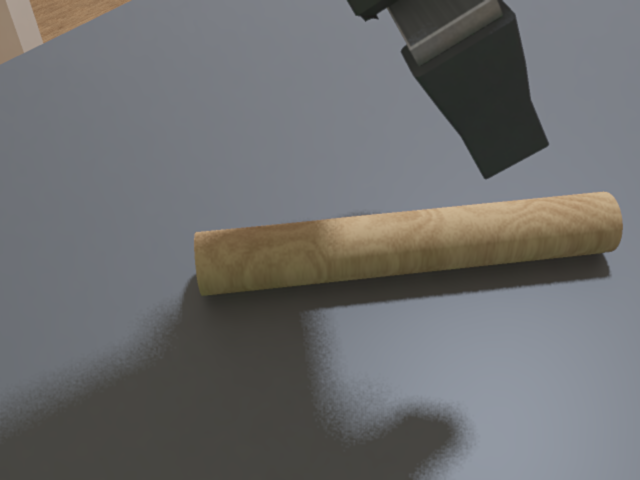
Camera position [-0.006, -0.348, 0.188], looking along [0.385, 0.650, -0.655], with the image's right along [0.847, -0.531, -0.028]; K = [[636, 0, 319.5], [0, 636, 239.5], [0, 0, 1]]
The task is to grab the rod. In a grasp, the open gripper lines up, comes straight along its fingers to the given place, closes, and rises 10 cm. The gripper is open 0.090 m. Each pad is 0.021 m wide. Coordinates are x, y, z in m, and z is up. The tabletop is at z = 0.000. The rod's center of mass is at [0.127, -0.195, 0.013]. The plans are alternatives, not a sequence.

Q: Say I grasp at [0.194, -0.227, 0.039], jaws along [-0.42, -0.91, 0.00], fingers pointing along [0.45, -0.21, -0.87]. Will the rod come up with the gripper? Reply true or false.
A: false

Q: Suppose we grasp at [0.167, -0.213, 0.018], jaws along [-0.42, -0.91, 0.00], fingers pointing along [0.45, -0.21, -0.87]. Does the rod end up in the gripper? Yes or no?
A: Yes

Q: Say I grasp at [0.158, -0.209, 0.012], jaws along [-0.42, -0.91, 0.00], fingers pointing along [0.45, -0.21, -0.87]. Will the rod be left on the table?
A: No.

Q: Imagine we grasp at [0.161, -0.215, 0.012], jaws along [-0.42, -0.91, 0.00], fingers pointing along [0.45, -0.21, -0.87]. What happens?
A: It's held firmly, and lifts cleanly.

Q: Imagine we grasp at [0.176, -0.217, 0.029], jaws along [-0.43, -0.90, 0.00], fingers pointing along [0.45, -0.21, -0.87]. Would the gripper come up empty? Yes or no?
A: Yes

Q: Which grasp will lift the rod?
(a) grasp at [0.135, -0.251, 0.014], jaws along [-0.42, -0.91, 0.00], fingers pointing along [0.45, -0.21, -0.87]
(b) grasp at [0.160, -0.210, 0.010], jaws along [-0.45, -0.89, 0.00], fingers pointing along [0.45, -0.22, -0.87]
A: (b)
